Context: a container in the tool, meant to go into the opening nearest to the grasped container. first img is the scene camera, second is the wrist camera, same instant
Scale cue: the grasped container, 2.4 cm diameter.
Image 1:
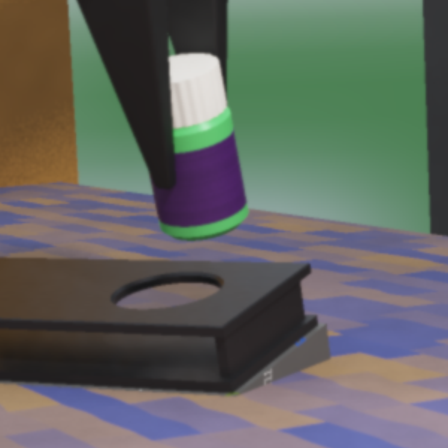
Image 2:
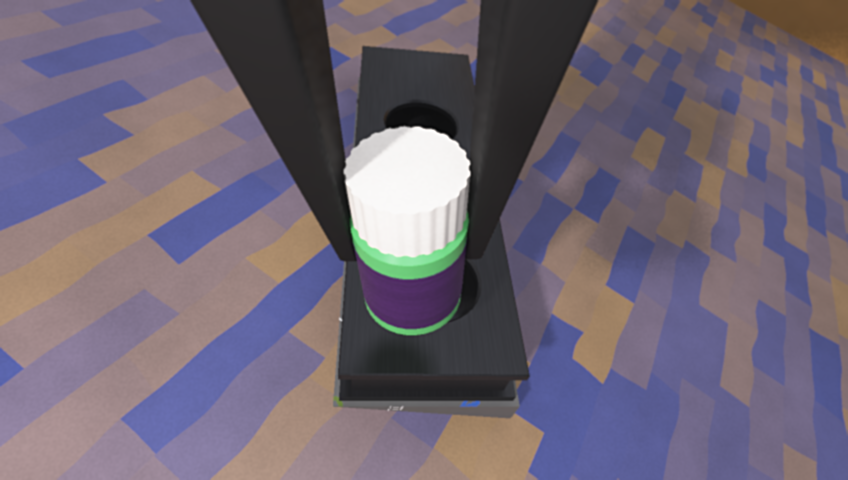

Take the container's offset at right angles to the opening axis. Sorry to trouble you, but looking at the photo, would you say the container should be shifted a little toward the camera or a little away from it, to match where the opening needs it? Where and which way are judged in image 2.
away

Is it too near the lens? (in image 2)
Yes

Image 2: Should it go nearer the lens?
No

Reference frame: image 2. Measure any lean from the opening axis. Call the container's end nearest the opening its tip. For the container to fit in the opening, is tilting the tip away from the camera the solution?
No

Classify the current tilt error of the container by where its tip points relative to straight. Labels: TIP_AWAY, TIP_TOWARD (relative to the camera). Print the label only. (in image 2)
TIP_AWAY

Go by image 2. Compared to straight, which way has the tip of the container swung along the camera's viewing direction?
Away from the camera

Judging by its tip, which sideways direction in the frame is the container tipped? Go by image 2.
Right

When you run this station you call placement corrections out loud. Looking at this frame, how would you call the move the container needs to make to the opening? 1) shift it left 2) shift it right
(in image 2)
2

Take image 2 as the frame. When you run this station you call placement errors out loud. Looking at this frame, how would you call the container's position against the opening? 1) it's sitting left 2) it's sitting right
1

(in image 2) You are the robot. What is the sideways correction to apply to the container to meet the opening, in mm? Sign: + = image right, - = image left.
+4.3 mm
